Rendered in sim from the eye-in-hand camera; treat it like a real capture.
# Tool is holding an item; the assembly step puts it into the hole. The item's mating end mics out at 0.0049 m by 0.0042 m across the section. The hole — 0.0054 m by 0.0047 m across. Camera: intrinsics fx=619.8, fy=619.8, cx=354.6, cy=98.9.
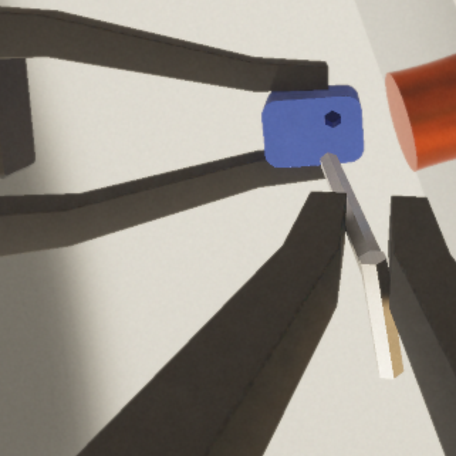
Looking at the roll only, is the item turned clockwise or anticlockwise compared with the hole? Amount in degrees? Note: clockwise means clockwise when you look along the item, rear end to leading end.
anticlockwise, 5.1°
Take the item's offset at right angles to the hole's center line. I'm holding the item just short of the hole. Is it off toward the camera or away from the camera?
It's off away from the camera.
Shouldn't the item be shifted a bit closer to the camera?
Yes
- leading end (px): (328, 160)
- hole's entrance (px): (332, 119)
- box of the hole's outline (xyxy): [324, 110, 341, 127]
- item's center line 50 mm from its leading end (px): (368, 254)
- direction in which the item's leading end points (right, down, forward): [-0.18, -0.23, 0.96]
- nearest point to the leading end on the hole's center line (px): (334, 148)
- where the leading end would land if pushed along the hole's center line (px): (328, 130)
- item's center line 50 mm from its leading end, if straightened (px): (331, 257)
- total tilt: 7.3°
